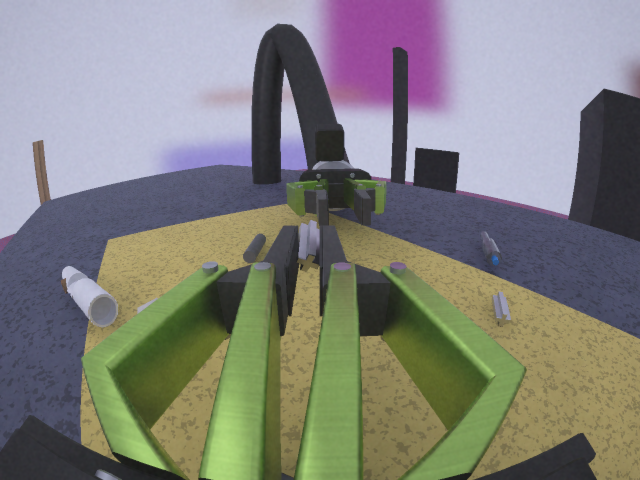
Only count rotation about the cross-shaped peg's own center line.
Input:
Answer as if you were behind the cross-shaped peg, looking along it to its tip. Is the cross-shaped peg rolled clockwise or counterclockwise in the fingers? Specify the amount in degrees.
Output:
Clockwise, 24°

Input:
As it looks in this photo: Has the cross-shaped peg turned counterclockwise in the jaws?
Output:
No

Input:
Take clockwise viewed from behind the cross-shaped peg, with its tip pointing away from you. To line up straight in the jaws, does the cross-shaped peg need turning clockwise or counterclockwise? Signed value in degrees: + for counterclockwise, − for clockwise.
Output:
+24

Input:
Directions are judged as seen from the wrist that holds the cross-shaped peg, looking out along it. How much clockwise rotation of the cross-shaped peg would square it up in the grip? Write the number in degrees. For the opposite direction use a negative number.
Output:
-24
